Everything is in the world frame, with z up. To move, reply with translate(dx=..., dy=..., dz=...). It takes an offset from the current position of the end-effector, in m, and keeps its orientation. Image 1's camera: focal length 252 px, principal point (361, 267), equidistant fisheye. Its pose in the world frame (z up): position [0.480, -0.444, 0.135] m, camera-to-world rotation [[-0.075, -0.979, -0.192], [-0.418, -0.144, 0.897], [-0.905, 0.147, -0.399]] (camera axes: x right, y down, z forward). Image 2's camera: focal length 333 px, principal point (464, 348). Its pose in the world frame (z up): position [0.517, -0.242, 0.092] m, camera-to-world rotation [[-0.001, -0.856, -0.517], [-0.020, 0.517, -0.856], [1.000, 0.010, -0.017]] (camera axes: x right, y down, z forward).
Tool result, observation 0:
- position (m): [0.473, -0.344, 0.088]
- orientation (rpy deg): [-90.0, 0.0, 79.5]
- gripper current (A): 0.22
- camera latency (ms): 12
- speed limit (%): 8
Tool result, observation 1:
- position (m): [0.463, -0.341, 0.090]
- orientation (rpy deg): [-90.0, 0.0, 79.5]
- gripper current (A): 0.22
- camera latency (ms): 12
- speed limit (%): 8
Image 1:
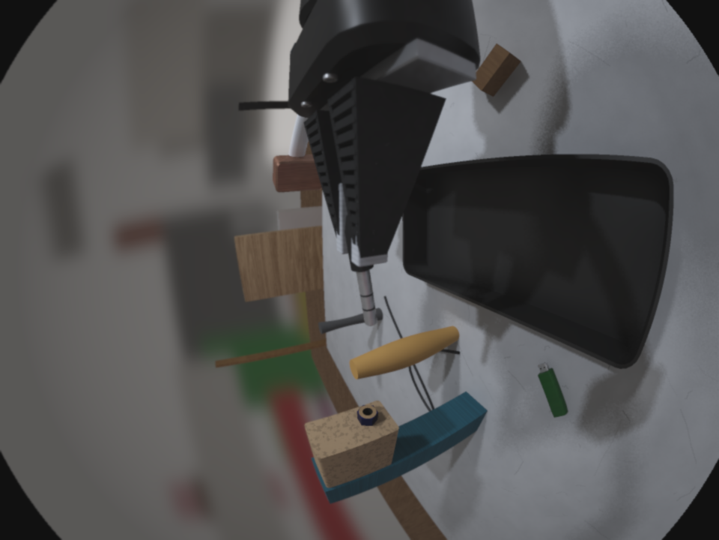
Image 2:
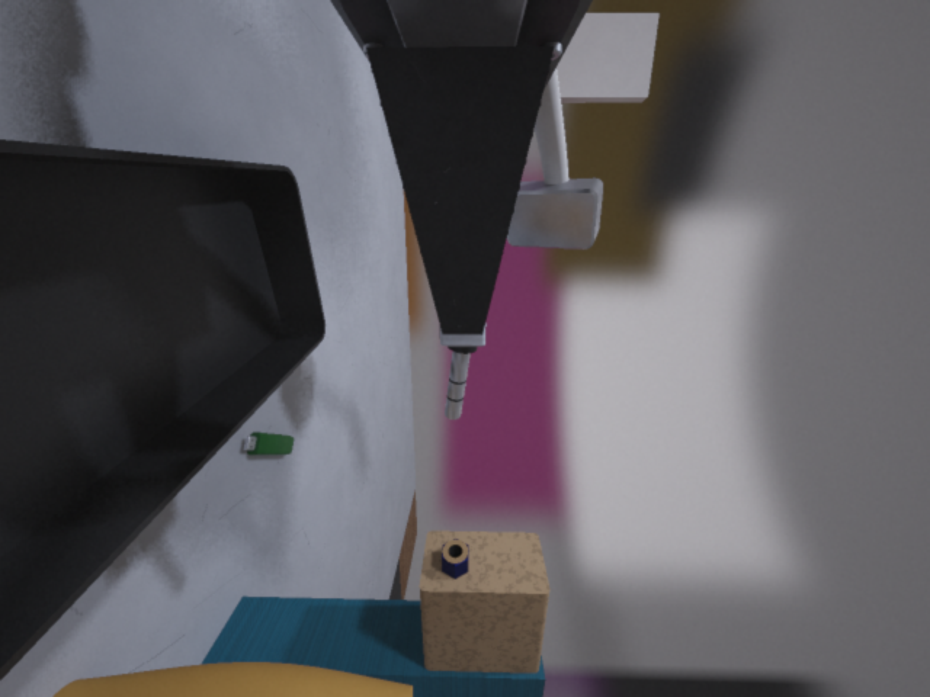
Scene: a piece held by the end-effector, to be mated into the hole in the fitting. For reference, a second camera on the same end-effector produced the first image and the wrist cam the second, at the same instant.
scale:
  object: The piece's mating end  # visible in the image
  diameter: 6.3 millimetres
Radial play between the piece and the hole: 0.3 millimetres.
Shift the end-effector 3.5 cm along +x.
translate(dx=0.035, dy=0.000, dz=0.000)
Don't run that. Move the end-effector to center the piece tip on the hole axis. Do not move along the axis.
translate(dx=0.000, dy=0.000, dz=0.001)
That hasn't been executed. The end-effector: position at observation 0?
[0.473, -0.344, 0.088]
